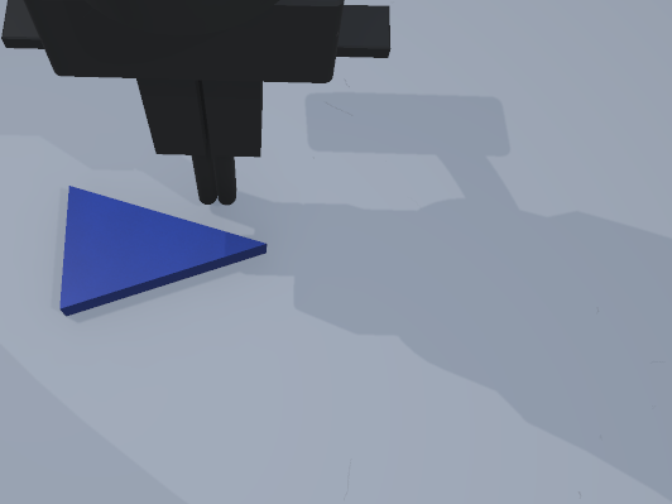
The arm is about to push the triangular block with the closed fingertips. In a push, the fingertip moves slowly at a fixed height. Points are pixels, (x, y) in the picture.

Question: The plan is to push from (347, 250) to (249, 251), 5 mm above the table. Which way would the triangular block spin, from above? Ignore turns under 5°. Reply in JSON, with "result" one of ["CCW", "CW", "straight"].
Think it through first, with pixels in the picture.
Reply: In the picture, it goes mostly left.
The center of mass is at (134, 249).
The push's line passes through the center of mass.
Pushing left, through the center of mass, slides it with almost no turn.
Answer: {"result": "straight"}
